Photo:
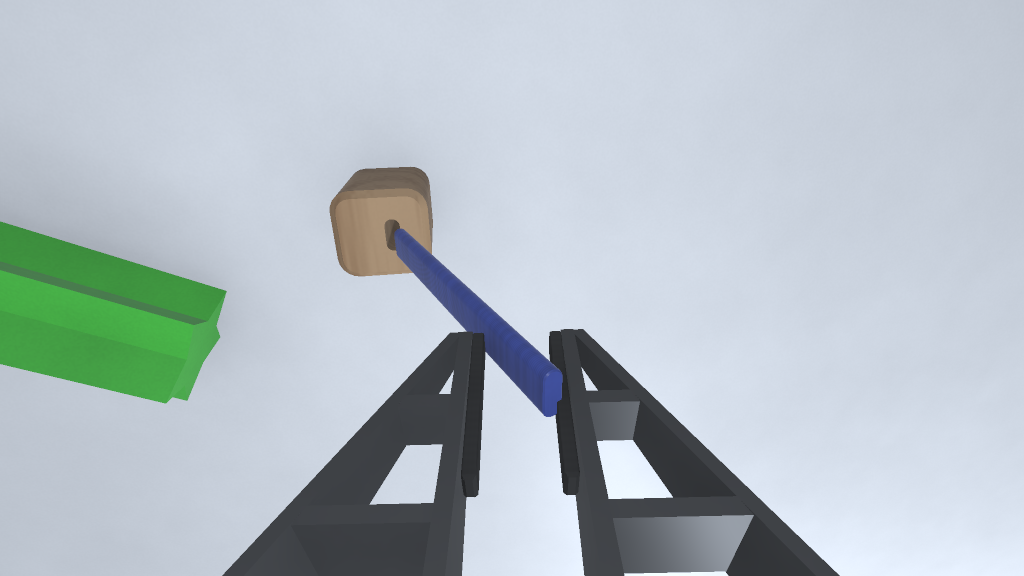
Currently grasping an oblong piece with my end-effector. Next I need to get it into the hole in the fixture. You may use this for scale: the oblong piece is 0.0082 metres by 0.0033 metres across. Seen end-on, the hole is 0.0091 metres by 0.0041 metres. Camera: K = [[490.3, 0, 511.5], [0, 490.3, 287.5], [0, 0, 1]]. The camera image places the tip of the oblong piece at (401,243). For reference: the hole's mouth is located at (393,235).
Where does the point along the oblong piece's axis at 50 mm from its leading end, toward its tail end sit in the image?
(482,323)
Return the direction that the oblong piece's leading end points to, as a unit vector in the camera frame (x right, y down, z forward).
[-0.48, -0.37, 0.80]
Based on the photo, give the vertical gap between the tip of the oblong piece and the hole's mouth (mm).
7 mm
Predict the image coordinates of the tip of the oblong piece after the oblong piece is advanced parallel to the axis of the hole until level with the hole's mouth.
(403,234)
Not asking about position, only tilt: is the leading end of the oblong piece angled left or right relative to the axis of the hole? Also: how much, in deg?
left, 20°
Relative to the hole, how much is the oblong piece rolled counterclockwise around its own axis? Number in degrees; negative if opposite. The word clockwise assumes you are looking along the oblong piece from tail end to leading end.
0
